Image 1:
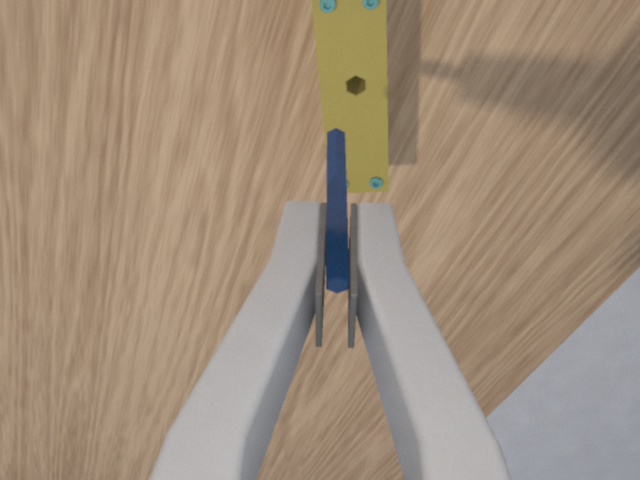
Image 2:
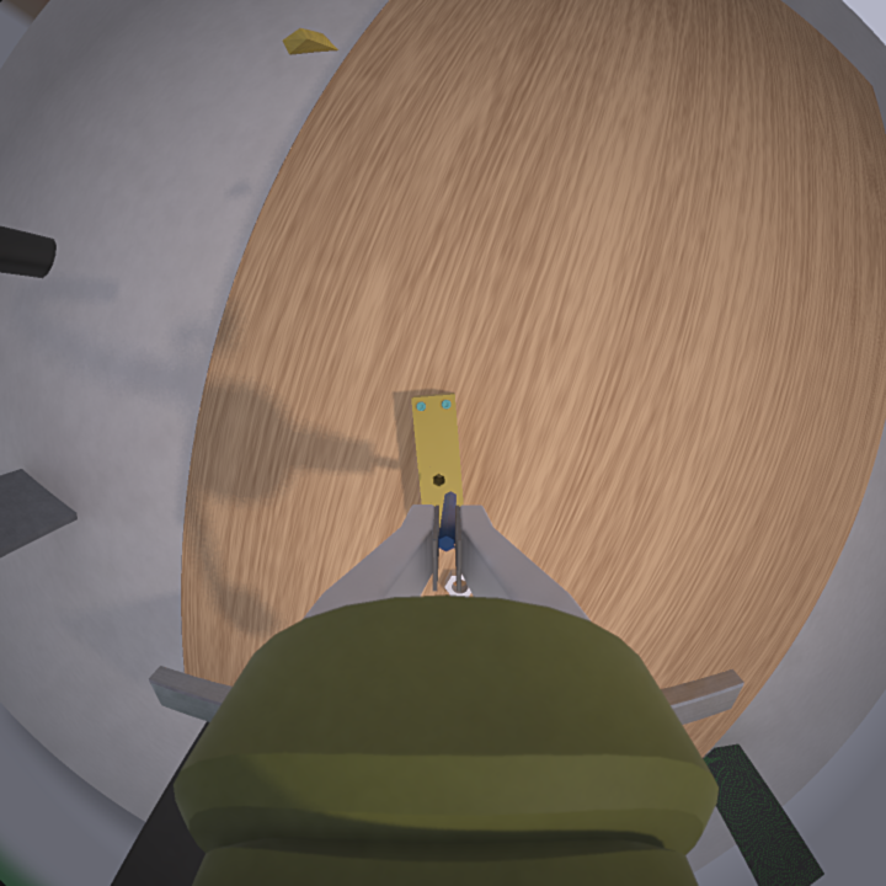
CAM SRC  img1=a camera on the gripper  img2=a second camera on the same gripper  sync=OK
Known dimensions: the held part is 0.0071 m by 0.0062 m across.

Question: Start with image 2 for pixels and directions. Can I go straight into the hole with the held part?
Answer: Not yet. Tilt the held part's back end 3.4° to the far side, pivoting on its tip. Twist it 5.1° counterclockwise, as seen from its back end. Shift the held part 7.0 mm left and 0.7 mm to the far side. Then slide it straight in.
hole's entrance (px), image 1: (356, 86)
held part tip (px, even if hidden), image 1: (335, 135)
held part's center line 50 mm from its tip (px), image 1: (337, 240)
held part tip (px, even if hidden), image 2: (450, 497)
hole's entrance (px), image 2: (438, 480)
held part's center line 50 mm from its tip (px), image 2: (447, 528)
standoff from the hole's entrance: 35.1 mm
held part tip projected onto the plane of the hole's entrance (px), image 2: (450, 479)
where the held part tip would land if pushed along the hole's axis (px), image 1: (337, 87)
